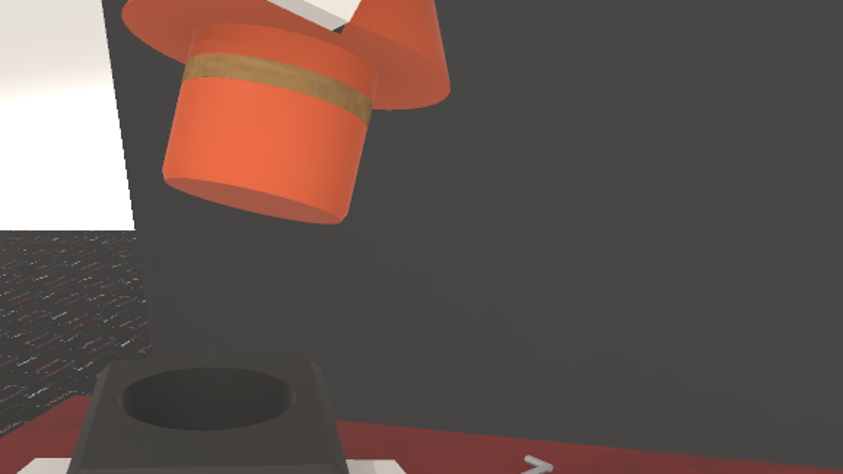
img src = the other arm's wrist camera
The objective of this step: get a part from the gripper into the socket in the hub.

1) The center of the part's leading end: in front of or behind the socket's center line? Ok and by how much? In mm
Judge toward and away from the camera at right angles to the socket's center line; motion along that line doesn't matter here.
in front, 3.4 mm
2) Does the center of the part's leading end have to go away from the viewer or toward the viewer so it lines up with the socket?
away
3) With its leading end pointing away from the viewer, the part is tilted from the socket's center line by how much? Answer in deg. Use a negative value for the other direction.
-17
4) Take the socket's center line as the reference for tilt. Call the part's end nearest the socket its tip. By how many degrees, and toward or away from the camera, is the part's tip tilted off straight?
17 degrees, toward the camera.
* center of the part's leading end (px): x=253, y=201
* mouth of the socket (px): x=207, y=396
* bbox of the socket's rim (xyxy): [118, 367, 295, 430]
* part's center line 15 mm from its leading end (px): x=277, y=92
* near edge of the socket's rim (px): x=206, y=430
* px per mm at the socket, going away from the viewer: 2.5
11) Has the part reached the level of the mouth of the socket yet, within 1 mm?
no
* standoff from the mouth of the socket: 29.2 mm
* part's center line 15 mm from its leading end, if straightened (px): x=252, y=87
